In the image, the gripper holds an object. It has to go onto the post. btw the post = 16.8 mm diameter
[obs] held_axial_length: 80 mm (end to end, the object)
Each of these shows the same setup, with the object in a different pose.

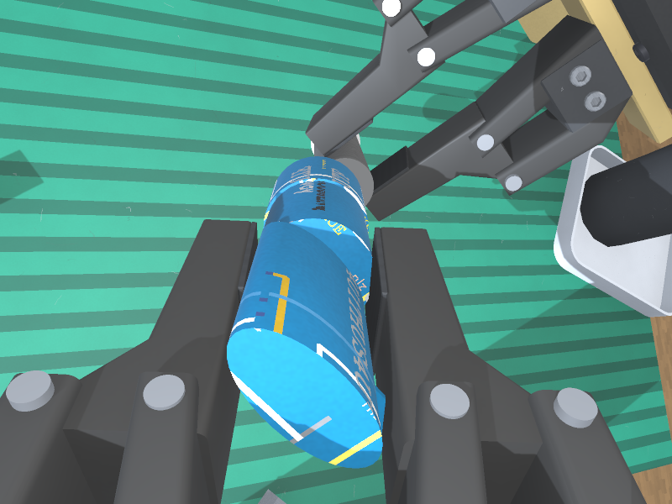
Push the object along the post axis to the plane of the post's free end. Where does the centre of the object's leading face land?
(316,186)

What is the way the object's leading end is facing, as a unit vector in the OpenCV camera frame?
[-0.02, -0.40, 0.92]

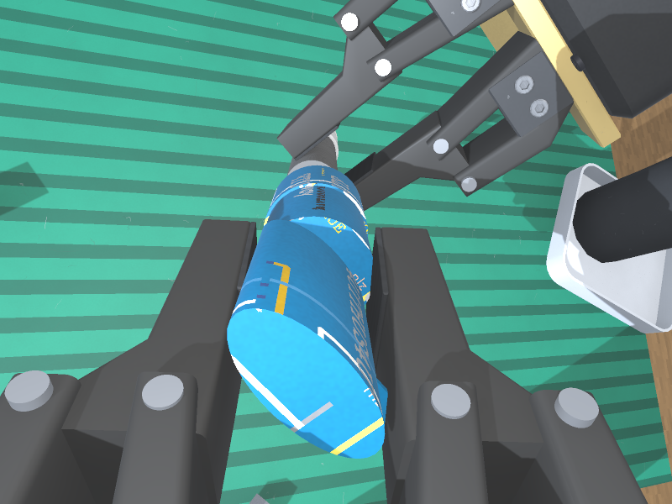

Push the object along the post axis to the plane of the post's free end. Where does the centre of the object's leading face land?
(318,186)

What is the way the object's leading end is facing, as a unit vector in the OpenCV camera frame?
[-0.02, -0.35, 0.94]

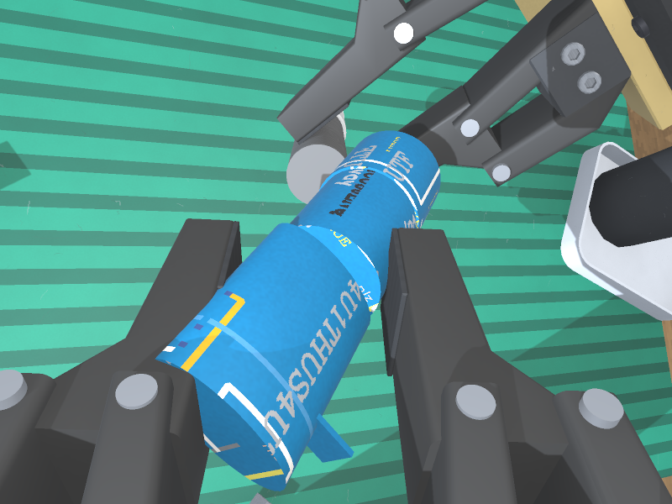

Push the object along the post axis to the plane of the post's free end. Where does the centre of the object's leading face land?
(390,167)

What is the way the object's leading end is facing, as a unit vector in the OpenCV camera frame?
[0.38, -0.54, 0.76]

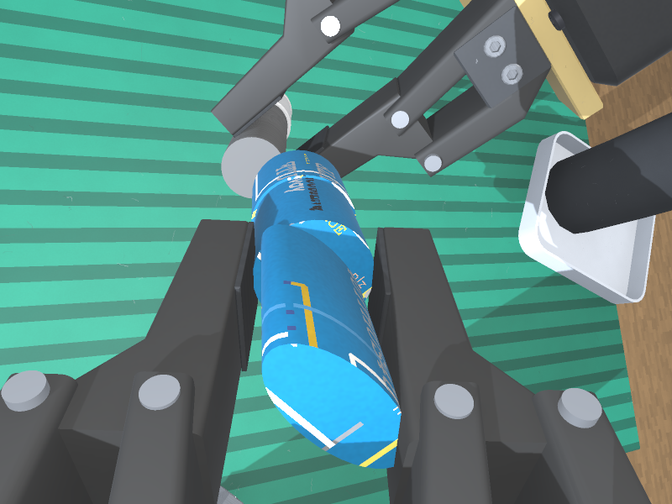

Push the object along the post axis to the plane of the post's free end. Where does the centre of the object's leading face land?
(298,186)

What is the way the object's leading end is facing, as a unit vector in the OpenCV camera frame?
[-0.13, -0.43, 0.89]

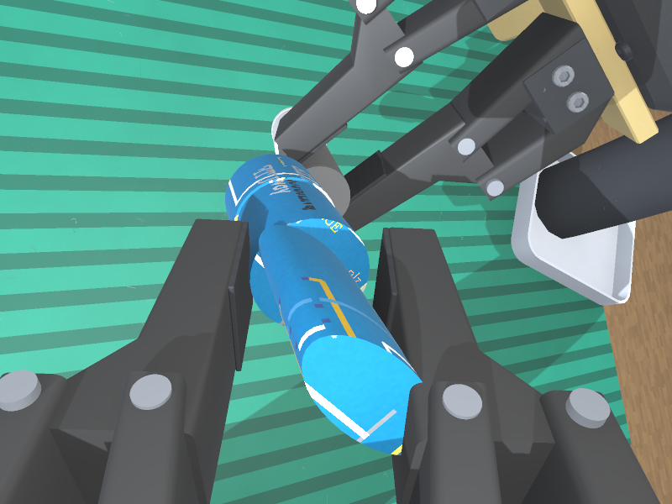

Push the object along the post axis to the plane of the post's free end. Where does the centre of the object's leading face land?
(271,197)

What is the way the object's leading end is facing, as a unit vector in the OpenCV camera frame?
[-0.27, -0.40, 0.87]

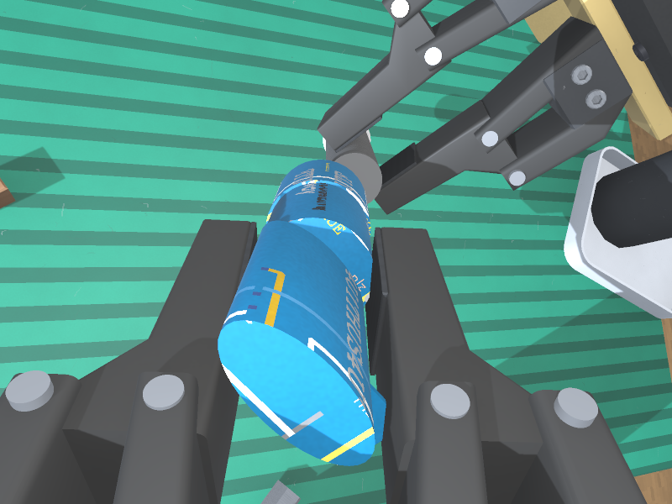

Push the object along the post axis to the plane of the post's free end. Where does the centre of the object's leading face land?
(321,182)

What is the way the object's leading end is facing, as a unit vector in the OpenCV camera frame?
[0.01, -0.38, 0.92]
